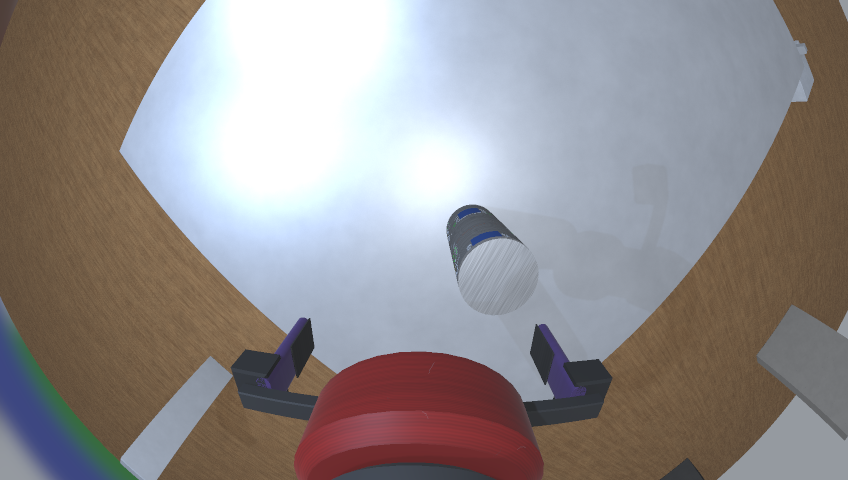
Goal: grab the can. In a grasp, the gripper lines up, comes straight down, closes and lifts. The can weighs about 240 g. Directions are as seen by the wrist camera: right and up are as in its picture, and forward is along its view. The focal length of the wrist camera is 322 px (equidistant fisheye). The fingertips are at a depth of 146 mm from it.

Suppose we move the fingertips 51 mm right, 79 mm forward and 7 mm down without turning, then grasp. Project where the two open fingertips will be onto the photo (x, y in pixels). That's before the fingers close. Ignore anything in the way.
(419, 313) and (561, 312)

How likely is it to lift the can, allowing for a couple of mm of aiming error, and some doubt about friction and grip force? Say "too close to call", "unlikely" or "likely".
unlikely

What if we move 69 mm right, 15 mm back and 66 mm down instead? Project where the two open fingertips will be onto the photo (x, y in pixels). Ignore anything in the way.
(453, 466) and (636, 439)

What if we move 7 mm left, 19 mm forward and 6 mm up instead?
(310, 312) and (509, 318)

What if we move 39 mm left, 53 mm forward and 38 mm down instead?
(288, 360) and (445, 371)

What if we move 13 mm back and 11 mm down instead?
(305, 362) and (539, 369)
